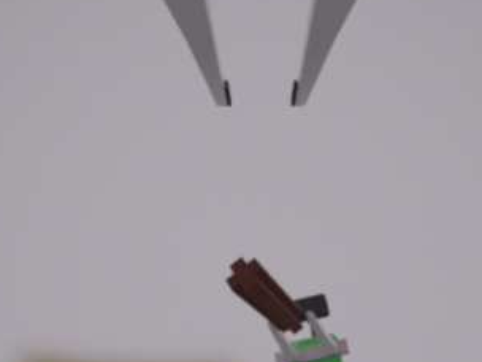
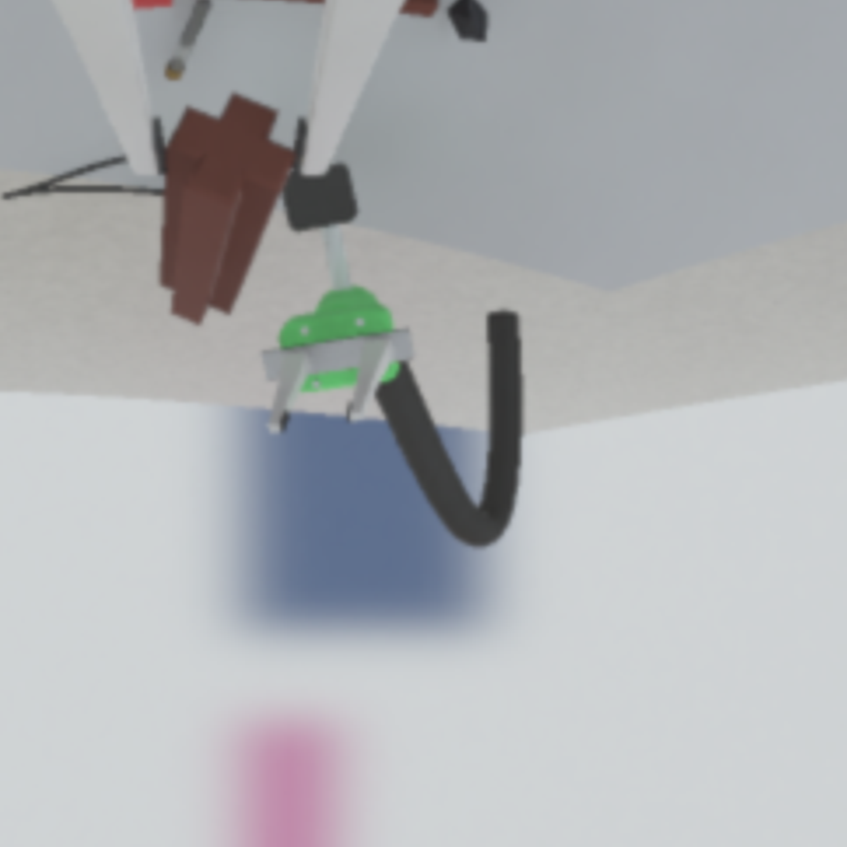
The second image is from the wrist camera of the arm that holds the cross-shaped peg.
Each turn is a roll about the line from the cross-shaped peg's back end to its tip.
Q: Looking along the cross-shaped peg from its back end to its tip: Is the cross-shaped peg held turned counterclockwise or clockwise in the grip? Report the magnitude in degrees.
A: Clockwise, 24°
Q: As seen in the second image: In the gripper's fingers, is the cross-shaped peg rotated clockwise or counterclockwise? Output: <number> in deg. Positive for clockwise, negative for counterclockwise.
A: 24
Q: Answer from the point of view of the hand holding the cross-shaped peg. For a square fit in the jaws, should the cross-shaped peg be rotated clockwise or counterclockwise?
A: Counterclockwise
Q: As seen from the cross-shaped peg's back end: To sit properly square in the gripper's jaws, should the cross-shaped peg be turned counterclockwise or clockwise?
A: Counterclockwise
